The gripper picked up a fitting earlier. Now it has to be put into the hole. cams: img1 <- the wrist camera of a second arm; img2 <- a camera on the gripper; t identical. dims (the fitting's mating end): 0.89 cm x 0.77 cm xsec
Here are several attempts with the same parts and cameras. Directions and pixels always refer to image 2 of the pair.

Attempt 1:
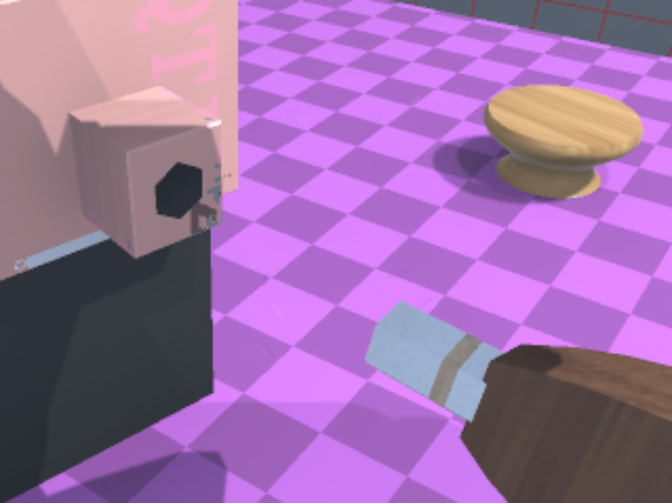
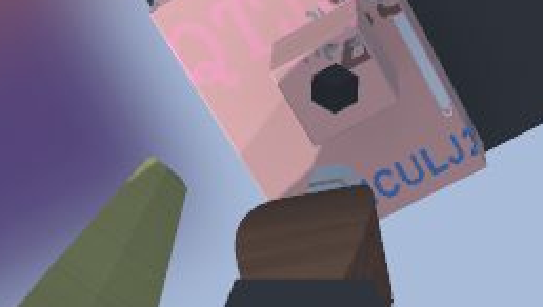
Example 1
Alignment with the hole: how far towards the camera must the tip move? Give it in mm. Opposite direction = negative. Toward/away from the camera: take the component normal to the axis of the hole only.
0
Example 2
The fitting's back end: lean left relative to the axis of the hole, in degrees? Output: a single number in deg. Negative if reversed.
4
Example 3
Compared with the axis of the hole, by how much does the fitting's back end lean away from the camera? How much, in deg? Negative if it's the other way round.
-8

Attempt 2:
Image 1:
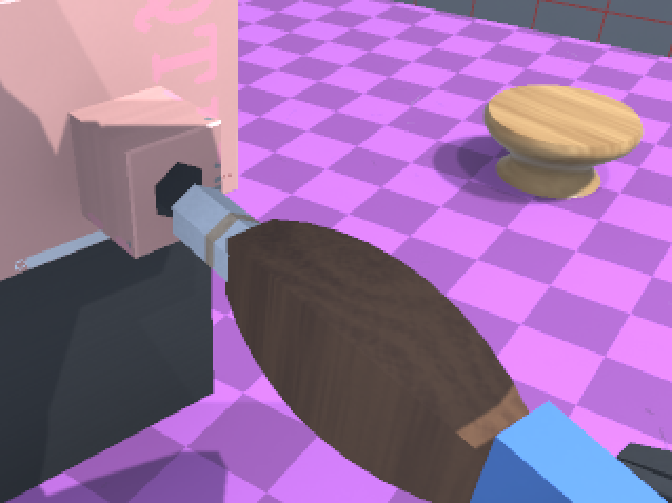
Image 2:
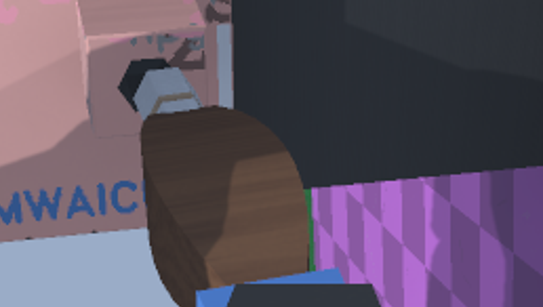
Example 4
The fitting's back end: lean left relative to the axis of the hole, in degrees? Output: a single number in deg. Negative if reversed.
-4
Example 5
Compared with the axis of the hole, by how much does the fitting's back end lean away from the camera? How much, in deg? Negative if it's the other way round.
2
